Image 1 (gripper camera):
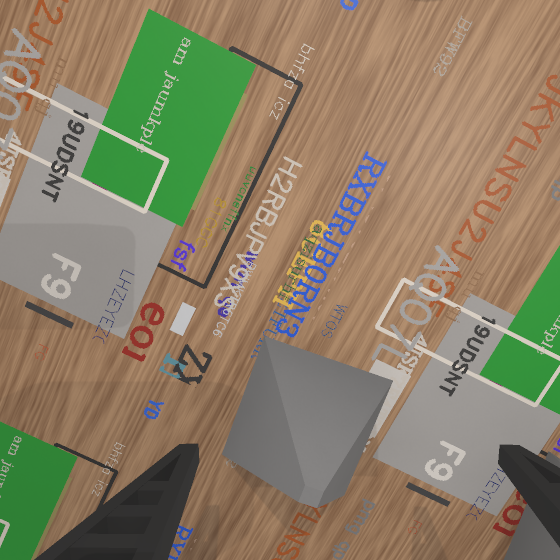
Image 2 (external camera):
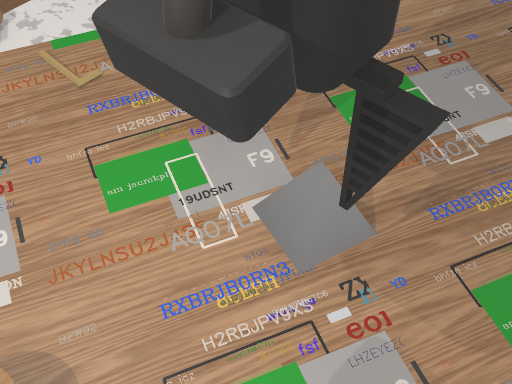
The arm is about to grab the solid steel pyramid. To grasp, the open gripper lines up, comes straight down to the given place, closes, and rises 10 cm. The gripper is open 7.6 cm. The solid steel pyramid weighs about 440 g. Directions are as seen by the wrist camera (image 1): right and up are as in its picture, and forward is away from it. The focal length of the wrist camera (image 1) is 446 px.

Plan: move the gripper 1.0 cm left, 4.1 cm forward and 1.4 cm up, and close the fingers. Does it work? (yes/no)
no

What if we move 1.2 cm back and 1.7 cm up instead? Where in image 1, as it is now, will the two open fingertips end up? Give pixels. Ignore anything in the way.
(189, 398) and (524, 398)

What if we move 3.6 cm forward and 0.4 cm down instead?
(218, 424) and (446, 425)
